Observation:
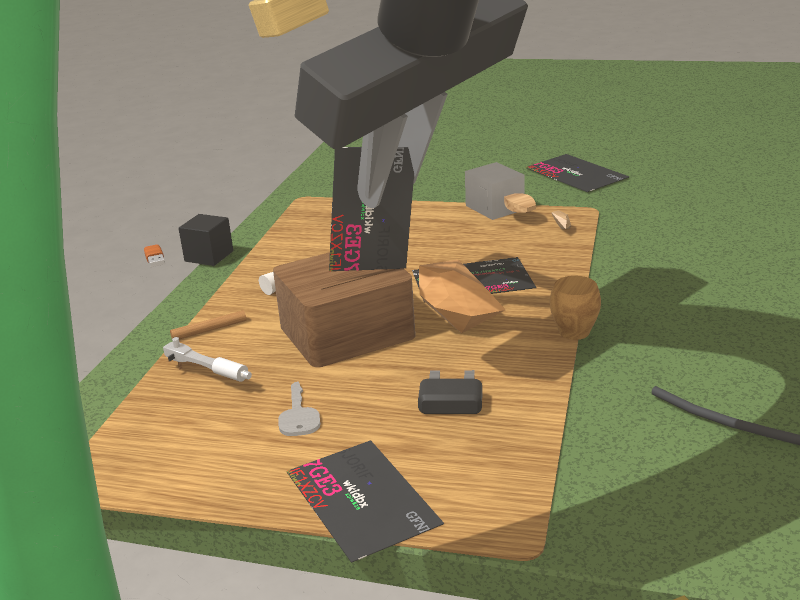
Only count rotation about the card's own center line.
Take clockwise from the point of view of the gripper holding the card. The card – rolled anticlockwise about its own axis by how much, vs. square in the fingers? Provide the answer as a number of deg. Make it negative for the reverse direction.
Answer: -31
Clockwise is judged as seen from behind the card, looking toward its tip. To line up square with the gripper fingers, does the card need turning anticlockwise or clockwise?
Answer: anticlockwise
